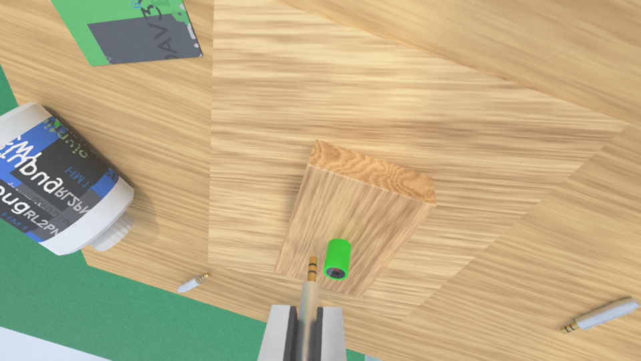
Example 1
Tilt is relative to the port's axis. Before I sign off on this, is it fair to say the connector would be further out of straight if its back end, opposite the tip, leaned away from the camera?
No
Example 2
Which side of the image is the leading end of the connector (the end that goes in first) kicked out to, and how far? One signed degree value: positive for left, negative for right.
6.7°
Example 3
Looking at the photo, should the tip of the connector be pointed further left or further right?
It should be pointed further right.
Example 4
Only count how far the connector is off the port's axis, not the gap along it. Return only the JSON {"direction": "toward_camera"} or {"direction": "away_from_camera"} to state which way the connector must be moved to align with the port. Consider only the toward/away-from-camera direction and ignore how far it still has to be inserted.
{"direction": "away_from_camera"}
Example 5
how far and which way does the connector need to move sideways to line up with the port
10.8 mm right
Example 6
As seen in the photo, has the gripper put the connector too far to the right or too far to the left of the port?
It has put it too far to the left.
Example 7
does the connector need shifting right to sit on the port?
yes
